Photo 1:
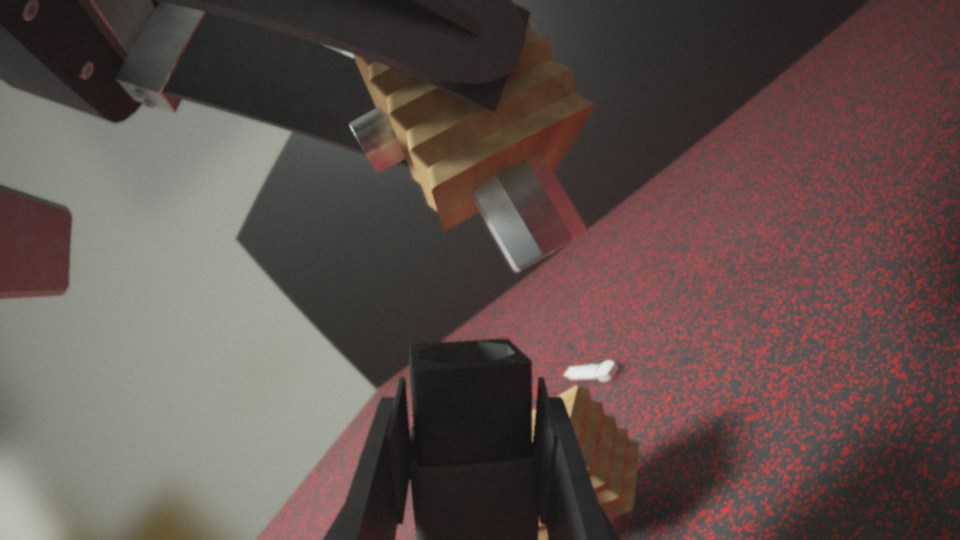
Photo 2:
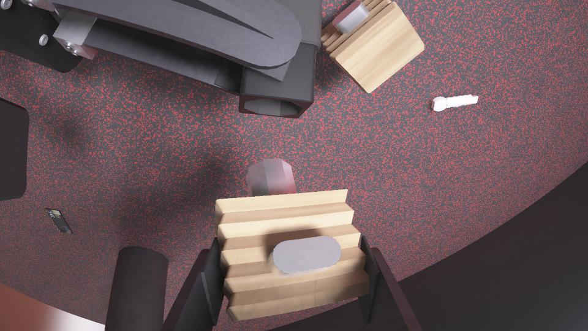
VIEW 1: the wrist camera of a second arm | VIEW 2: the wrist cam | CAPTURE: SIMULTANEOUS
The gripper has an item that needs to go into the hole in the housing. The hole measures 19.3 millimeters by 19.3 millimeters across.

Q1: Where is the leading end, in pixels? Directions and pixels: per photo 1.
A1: [551, 252]
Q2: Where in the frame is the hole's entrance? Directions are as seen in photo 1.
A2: [465, 351]
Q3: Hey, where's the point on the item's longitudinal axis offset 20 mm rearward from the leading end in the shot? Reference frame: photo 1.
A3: [504, 173]
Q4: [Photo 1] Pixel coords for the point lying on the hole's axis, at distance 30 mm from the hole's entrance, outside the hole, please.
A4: [459, 205]
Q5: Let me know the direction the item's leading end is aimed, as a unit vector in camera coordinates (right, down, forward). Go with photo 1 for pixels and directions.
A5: [0.49, 0.87, -0.05]
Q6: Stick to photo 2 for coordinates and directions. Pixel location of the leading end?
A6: [268, 169]
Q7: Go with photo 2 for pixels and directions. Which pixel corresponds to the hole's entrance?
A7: [272, 108]
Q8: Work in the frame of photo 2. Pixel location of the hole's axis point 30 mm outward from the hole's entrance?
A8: [266, 196]
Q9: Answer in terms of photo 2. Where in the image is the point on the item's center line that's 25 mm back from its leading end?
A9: [279, 229]
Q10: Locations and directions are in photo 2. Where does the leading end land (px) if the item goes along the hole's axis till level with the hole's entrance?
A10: [271, 121]
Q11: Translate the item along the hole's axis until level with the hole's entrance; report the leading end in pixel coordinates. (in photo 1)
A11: [552, 343]
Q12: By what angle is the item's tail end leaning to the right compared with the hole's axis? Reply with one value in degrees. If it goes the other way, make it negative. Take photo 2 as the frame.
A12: 13
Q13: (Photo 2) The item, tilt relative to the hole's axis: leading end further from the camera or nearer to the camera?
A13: Further
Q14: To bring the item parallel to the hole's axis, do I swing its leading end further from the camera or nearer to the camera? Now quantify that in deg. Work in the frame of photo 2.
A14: 26 degrees nearer
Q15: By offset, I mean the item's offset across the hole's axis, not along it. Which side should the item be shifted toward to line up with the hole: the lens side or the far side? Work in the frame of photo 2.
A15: the lens side
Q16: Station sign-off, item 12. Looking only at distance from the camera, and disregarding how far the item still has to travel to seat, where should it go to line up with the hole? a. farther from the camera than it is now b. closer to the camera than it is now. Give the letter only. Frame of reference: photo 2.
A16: b
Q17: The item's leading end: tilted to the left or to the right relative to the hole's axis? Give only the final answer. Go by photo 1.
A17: Right
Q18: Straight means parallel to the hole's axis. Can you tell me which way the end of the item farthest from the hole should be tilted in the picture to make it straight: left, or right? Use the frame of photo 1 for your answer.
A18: Right
